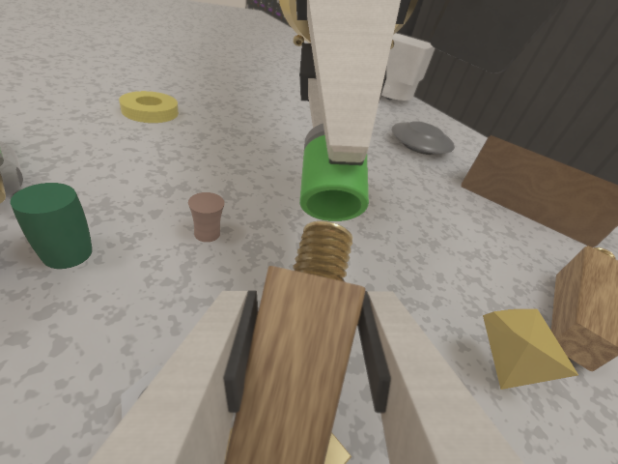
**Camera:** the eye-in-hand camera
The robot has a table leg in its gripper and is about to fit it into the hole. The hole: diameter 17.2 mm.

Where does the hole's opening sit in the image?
[333, 205]

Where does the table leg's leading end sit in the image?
[328, 233]

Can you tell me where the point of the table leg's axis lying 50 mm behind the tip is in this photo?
[286, 413]

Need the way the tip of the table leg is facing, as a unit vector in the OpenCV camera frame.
[0.23, -0.87, 0.44]

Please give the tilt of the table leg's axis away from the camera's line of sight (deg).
64°

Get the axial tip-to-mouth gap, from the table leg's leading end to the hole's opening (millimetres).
8.7 mm

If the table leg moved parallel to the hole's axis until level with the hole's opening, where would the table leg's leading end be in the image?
[329, 208]

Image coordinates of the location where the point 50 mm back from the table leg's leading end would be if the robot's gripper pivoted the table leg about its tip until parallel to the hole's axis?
[322, 419]

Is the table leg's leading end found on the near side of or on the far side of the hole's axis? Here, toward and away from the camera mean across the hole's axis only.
far side

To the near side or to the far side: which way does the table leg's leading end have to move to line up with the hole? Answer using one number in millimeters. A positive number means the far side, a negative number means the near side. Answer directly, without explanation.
-2.1

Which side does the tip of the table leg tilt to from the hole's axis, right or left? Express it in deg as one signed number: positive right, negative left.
10

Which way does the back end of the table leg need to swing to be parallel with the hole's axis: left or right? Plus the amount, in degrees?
right, 10°

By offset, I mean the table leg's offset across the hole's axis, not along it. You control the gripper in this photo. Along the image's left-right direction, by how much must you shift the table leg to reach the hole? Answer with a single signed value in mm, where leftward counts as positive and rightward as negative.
-1.4 mm

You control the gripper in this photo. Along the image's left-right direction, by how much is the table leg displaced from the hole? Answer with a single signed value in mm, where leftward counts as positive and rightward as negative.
+1.4 mm
